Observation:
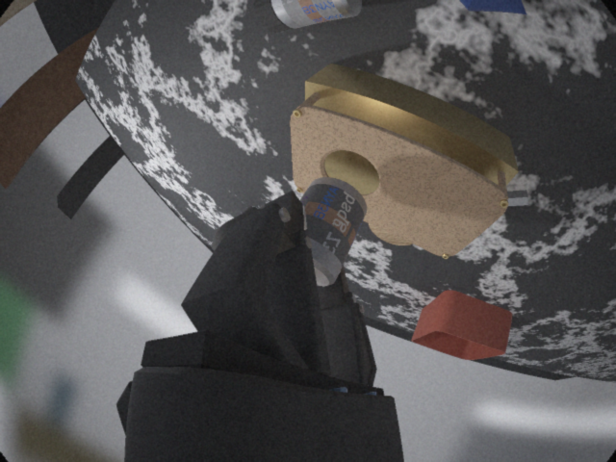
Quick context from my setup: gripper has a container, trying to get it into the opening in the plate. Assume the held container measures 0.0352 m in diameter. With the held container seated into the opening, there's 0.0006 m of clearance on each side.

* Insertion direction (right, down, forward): [0.46, -0.78, 0.42]
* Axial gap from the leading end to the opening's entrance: 18 mm
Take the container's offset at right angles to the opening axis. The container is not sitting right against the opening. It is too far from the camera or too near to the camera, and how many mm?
Too far from the camera, by 1 mm.
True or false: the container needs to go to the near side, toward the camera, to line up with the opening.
True
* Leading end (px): [338, 198]
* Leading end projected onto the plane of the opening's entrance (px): [349, 177]
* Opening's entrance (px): [349, 176]
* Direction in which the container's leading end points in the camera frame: [0.45, -0.79, 0.41]
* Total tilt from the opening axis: 1°
